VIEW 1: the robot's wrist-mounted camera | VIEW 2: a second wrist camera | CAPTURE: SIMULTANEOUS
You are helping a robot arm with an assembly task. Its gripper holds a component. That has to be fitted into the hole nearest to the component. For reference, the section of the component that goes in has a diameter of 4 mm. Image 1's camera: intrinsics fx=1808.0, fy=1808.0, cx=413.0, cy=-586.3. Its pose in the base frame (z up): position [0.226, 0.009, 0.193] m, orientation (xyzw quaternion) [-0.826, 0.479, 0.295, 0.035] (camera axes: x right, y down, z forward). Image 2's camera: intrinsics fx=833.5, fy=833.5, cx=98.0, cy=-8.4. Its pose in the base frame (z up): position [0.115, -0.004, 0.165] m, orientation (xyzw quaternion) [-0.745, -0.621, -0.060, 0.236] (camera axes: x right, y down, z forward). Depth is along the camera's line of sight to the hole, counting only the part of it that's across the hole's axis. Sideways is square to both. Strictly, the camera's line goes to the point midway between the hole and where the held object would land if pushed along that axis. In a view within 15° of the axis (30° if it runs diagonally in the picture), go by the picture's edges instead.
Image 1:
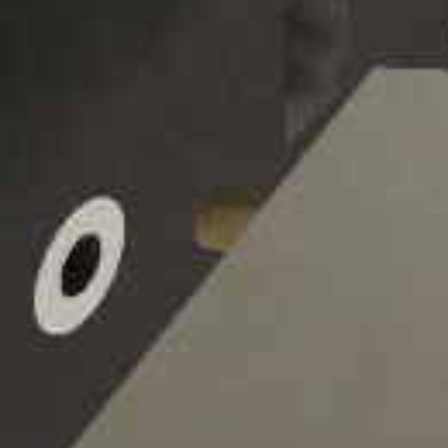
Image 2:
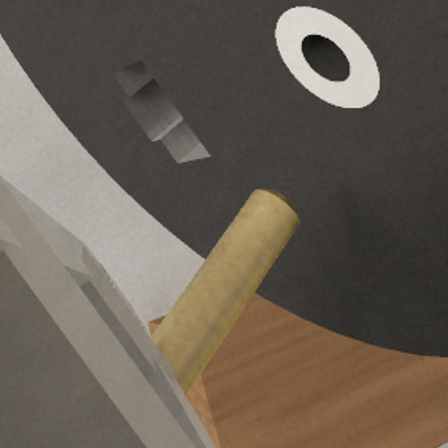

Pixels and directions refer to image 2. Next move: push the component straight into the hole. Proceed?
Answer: Not yet. Tilt the component's back end 9° toward the top of the picture and 7° toward the viewer, pivoting on its tip. Move the component 5 mm toward the top of the picture and 4 mm toward the viewer. Then slide it straight in.
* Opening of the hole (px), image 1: (80, 265)
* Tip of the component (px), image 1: (204, 214)
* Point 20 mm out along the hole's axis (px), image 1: (314, 379)
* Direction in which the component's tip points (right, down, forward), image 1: [-0.87, 0.06, 0.48]
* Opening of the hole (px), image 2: (325, 58)
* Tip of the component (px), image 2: (280, 201)
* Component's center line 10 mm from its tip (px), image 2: (204, 312)
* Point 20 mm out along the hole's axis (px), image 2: (148, 226)
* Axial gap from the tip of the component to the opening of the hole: 9 mm
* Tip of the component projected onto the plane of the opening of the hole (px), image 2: (350, 128)
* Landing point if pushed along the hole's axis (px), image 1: (101, 168)
